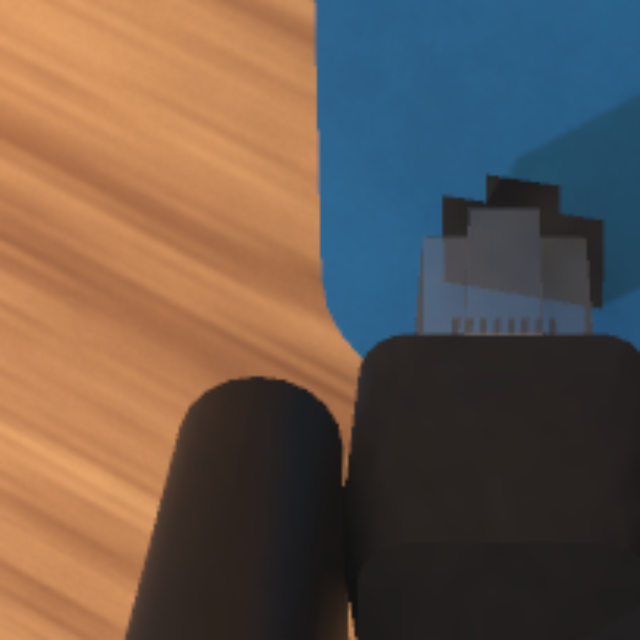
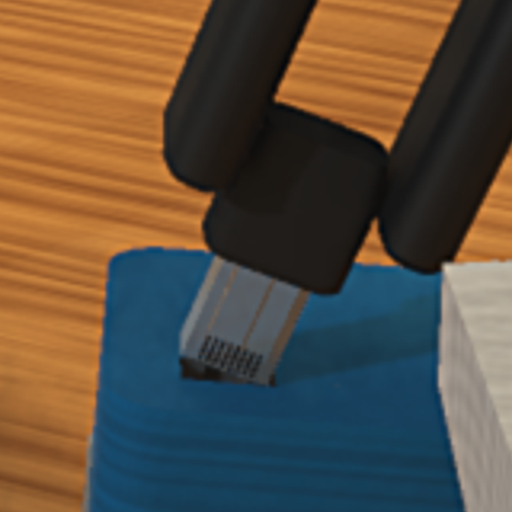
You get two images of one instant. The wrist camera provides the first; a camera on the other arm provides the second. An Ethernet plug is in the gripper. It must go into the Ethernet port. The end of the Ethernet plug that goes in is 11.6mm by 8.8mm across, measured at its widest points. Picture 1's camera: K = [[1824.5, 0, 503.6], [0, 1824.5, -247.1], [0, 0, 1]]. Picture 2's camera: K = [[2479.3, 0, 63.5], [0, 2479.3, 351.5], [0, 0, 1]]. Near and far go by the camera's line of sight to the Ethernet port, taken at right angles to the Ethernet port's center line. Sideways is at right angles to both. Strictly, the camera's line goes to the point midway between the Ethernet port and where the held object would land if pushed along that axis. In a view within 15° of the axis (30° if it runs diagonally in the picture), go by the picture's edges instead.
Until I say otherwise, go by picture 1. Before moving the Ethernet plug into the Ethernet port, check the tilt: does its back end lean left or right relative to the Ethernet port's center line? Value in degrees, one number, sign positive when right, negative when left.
16
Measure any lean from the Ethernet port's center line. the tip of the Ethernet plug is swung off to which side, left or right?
left
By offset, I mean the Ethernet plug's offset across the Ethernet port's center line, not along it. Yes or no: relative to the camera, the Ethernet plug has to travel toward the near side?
Yes
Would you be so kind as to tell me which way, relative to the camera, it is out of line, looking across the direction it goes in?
Away from the camera
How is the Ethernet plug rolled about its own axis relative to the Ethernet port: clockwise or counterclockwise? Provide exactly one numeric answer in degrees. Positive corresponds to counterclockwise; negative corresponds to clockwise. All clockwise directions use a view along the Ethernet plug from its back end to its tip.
0
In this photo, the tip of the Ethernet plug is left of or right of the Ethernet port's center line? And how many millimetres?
Left, 0.3 mm
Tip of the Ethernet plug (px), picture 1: (504, 274)
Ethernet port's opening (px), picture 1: (522, 251)
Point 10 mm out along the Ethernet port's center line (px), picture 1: (480, 326)
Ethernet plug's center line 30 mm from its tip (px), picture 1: (504, 580)
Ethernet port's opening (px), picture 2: (227, 371)
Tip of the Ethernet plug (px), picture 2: (222, 360)
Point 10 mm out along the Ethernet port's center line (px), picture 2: (235, 299)
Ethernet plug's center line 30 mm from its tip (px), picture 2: (317, 154)
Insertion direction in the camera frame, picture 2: [-0.08, 0.91, 0.40]
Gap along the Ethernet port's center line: 1.9 mm
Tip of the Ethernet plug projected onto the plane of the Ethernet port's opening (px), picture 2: (221, 373)
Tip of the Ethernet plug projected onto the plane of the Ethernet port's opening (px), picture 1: (511, 261)
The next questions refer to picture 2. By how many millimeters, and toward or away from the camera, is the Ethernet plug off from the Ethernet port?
1.0 mm toward the camera.
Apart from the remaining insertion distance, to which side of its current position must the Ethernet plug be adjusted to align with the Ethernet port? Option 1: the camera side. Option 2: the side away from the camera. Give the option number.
2
